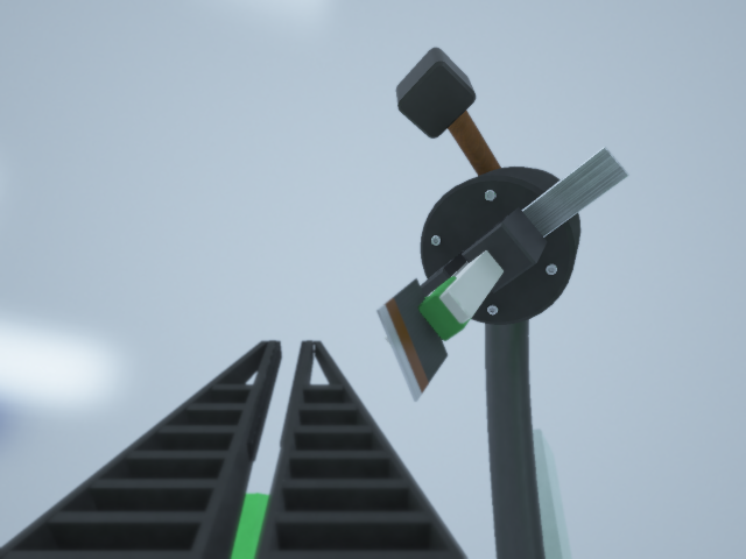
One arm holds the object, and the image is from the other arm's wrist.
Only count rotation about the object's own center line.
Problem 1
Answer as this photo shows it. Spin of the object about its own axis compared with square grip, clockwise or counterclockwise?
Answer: Clockwise

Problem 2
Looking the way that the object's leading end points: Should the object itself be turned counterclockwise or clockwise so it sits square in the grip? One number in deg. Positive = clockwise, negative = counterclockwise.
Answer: 19

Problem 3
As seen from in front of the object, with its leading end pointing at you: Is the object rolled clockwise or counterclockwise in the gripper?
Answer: Clockwise
